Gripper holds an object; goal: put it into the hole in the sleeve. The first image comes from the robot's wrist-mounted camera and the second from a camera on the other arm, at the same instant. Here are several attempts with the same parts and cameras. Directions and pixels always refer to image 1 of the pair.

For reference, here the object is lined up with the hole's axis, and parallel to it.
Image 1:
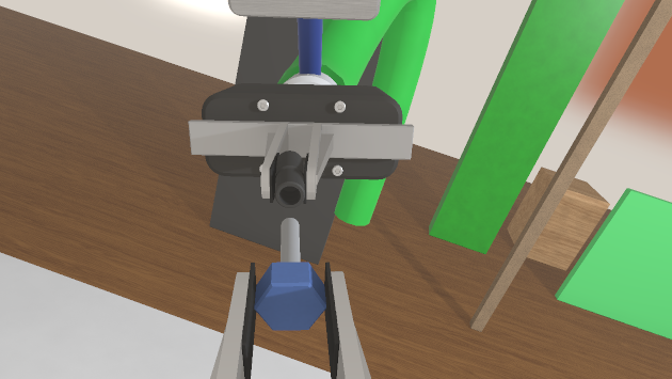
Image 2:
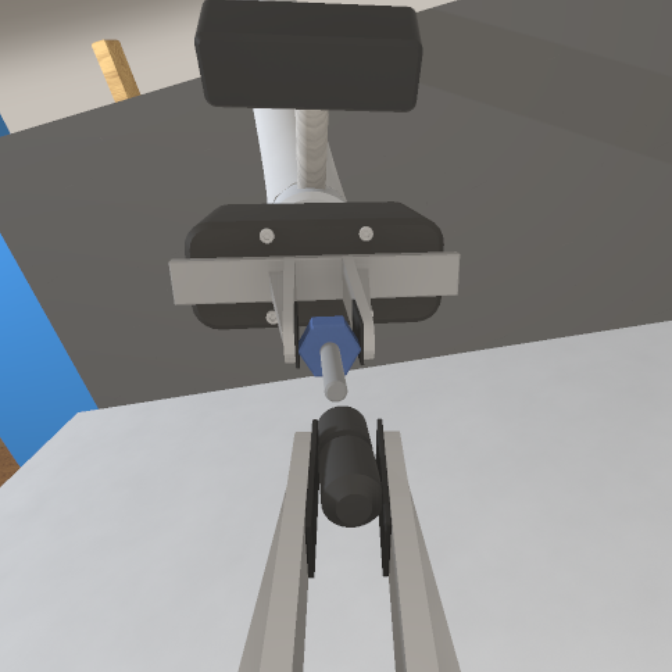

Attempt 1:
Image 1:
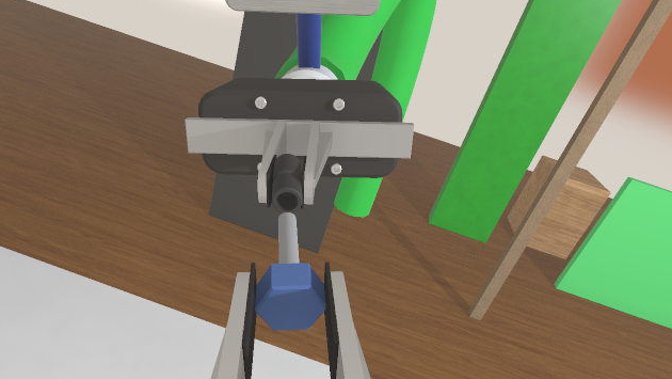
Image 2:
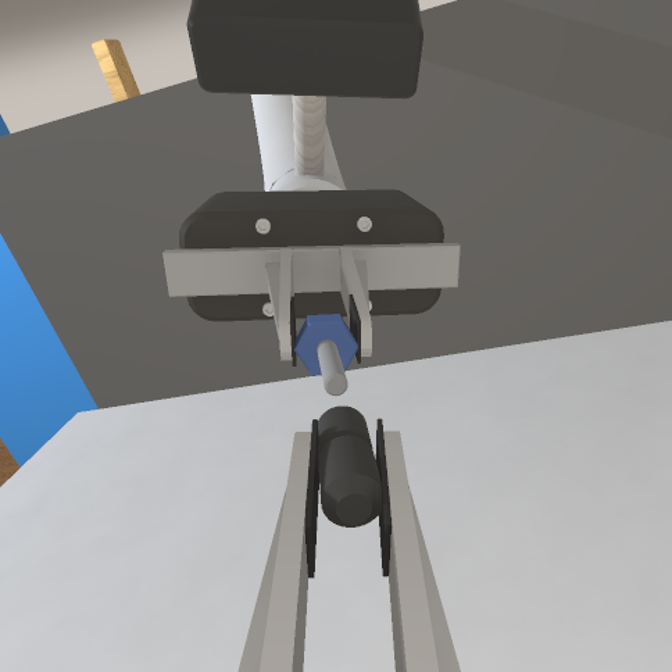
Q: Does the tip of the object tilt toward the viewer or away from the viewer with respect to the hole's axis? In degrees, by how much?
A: Toward, 2.5 degrees

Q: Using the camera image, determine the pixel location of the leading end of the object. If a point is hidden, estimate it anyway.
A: (287, 218)

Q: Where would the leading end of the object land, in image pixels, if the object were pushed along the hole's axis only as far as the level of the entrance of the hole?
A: (287, 193)

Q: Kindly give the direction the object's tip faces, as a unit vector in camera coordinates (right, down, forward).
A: [-0.07, -0.62, 0.78]

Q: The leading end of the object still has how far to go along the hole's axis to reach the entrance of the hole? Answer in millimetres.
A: 12.5 mm

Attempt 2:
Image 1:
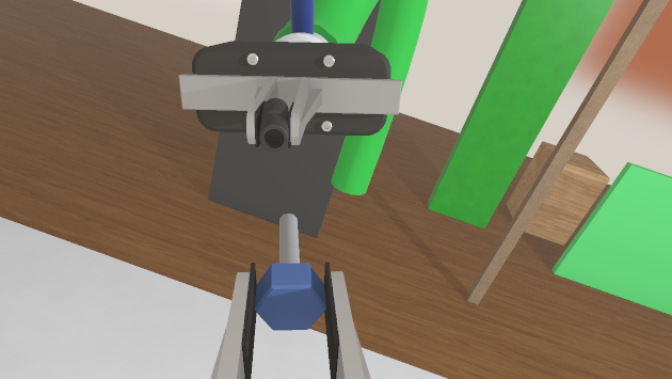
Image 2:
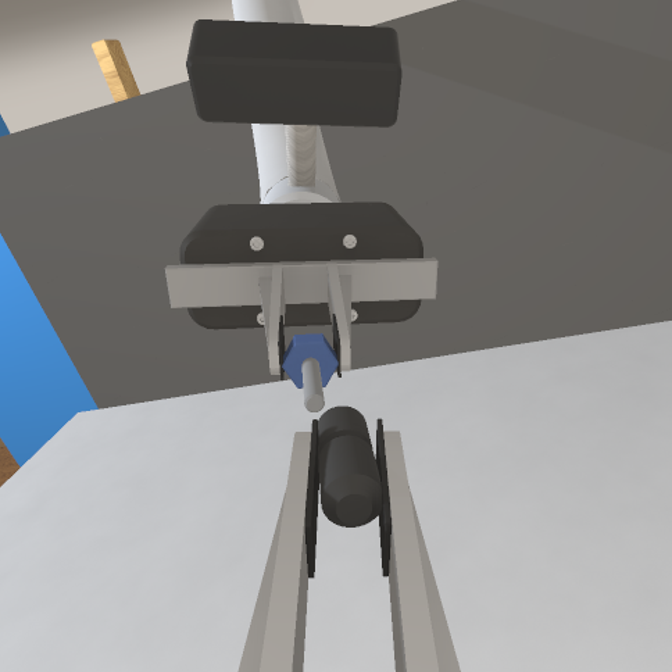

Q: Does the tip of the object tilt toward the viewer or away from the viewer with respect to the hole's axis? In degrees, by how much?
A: 0.0 degrees

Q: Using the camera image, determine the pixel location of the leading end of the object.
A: (288, 219)

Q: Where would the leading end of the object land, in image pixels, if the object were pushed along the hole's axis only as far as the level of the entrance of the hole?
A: (288, 165)

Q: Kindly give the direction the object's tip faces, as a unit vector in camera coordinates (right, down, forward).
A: [-0.06, -0.61, 0.79]

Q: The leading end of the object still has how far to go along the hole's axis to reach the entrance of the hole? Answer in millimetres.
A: 29.2 mm

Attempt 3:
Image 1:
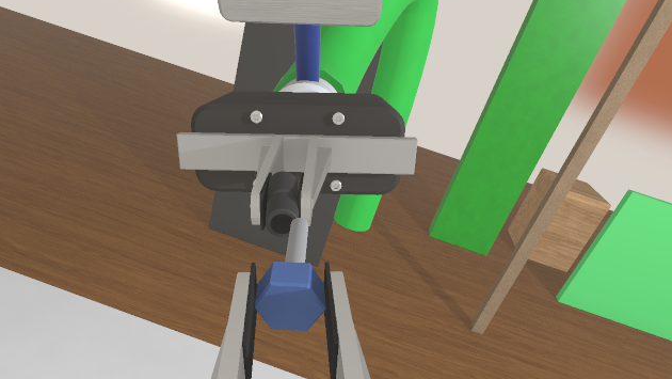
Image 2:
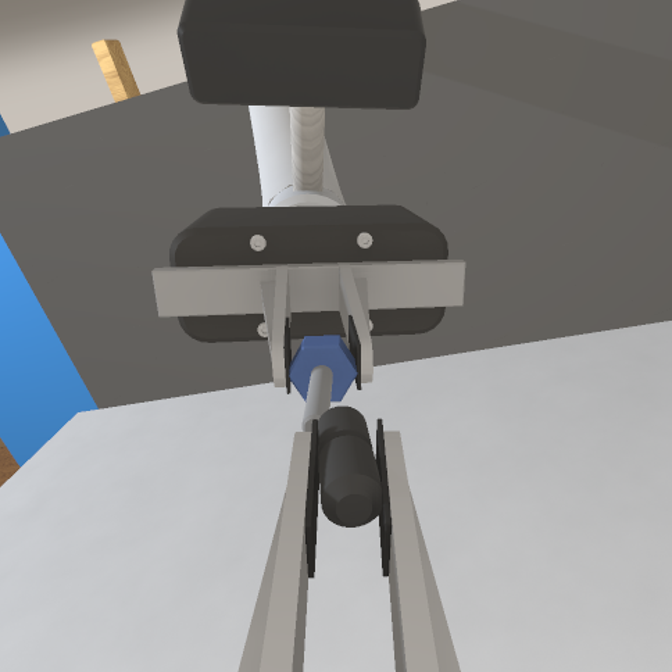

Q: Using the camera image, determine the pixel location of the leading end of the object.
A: (299, 224)

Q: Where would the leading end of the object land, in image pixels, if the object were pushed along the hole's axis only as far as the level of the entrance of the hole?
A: (299, 223)

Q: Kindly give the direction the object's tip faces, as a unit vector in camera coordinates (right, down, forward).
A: [0.04, -0.57, 0.82]

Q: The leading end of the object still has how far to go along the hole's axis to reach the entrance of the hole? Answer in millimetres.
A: 0.3 mm

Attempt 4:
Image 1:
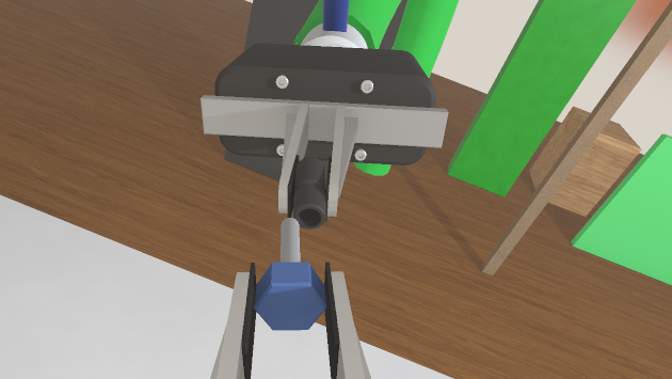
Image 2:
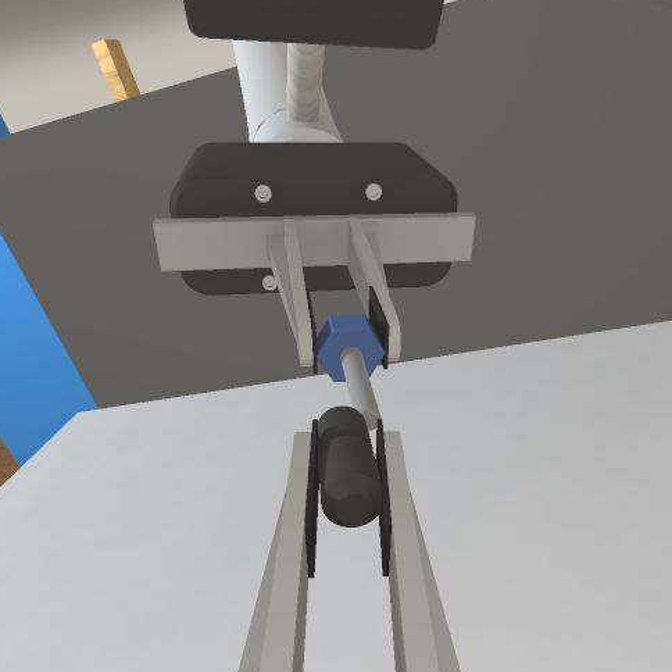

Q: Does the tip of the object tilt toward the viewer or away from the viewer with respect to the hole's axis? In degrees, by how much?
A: Away, 8.9 degrees

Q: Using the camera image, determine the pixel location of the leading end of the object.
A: (290, 224)

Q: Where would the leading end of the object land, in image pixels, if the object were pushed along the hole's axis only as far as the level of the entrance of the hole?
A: (290, 218)

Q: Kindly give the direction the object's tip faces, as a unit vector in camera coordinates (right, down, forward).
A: [-0.05, -0.57, 0.82]

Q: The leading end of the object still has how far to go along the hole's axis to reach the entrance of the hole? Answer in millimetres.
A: 2.3 mm
